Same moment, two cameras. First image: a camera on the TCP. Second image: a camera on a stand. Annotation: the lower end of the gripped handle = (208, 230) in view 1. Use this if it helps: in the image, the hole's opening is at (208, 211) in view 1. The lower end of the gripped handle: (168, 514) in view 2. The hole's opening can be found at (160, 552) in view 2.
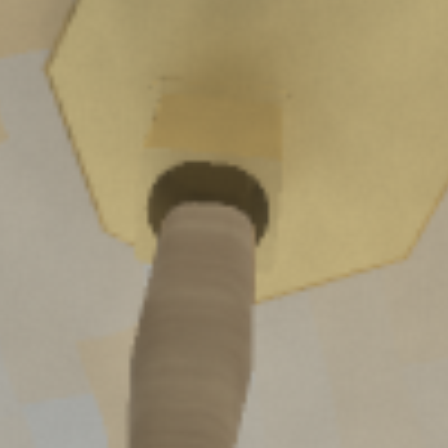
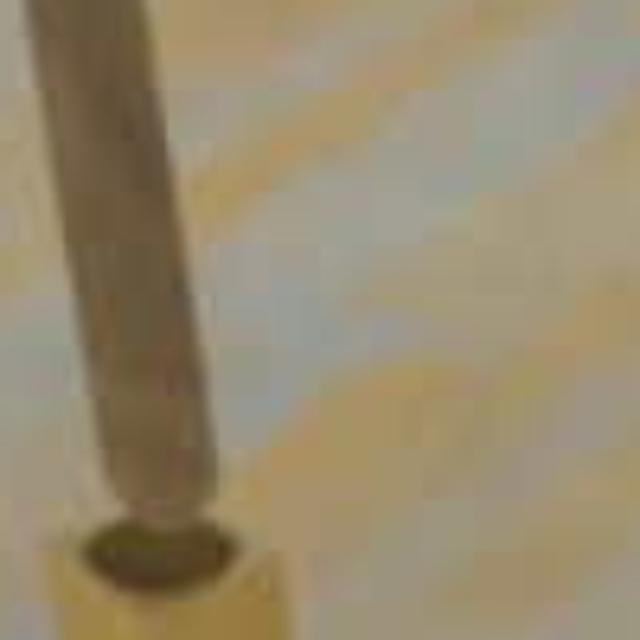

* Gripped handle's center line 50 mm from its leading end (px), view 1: (191, 365)
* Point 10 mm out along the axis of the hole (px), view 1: (204, 232)
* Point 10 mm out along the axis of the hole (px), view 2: (144, 455)
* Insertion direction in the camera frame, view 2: [0.11, 0.91, 0.41]
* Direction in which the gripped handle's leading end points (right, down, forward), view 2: [0.11, 0.91, 0.40]
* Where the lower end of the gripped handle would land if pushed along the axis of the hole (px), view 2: (173, 544)
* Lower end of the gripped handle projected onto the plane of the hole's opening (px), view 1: (209, 224)
